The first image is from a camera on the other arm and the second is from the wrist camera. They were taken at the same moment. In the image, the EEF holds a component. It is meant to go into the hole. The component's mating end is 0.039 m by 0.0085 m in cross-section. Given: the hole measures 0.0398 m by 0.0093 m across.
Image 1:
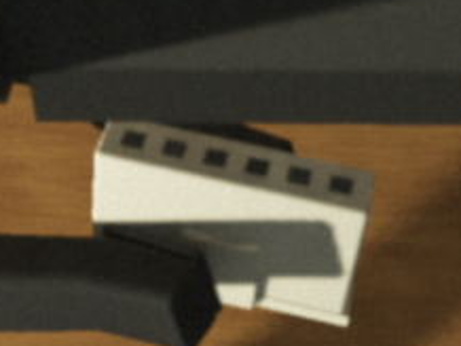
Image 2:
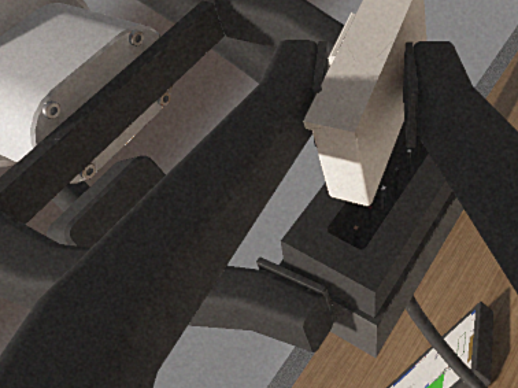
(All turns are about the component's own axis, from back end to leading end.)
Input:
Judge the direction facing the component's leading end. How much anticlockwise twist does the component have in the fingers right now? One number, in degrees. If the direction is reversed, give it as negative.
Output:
19
